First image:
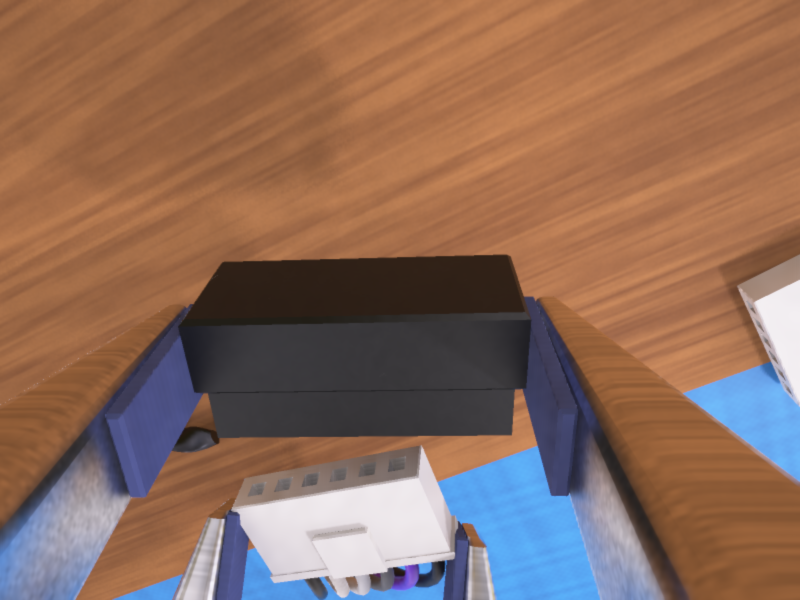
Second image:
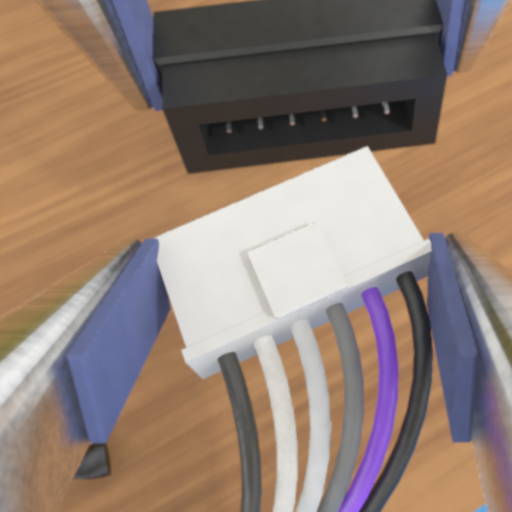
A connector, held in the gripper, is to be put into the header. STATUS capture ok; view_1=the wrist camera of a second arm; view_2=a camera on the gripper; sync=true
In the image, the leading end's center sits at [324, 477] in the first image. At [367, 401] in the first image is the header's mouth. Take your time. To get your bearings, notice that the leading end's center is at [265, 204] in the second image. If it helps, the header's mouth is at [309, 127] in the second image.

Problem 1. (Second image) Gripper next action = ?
Tilt the connector's rear end 17° left, pivoting on its leading end. Turn it 4° clockwise, as seen from its rear end. Move the connector 9.3 mm right and 1.6 mm away from the camera. Then push it straight in.
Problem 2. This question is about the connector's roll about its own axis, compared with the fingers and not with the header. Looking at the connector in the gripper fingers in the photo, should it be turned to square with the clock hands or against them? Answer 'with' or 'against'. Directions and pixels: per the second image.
with
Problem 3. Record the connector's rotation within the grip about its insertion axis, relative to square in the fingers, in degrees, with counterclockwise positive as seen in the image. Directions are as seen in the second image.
+3°
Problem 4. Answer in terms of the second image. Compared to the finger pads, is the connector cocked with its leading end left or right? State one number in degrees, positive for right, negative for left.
-24
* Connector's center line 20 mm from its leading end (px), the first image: [360, 544]
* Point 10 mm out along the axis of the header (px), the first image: [370, 442]
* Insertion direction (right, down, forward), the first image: [-0.05, -0.88, -0.47]
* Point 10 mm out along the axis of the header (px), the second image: [315, 170]
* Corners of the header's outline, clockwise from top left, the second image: [198, 124], [415, 98], [411, 130], [208, 155]
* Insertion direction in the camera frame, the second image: [-0.12, -0.86, 0.50]
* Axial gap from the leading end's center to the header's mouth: 17.0 mm
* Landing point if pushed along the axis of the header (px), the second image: [258, 127]
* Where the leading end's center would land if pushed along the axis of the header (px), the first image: [315, 407]
